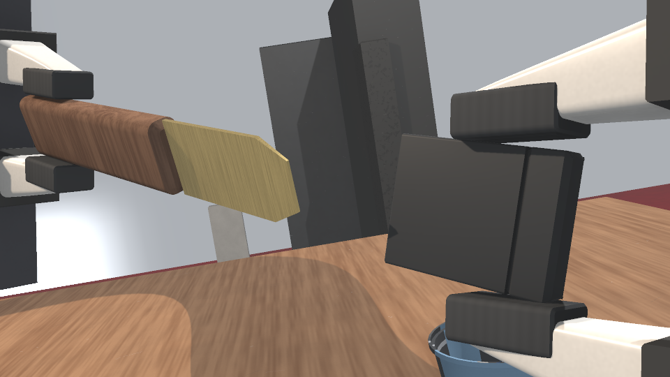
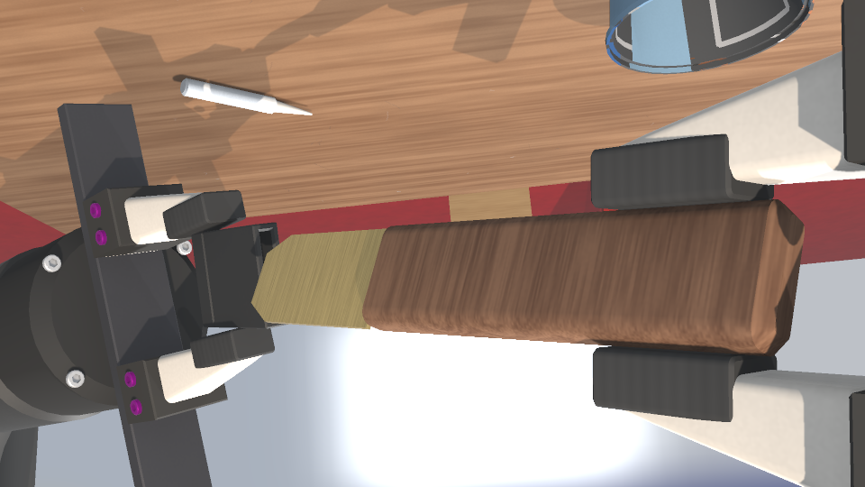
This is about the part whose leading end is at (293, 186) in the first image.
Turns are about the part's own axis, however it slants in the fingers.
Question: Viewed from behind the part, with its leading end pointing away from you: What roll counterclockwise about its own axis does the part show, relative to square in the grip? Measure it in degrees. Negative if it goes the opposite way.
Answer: -20
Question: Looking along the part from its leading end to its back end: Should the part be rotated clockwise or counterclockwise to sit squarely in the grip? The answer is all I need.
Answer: clockwise
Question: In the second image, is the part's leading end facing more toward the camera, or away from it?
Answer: away
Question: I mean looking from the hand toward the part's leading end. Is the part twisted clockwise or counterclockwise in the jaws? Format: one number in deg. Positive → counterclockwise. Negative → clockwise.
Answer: -20
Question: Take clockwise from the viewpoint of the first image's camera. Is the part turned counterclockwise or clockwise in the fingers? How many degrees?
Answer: 20° counterclockwise
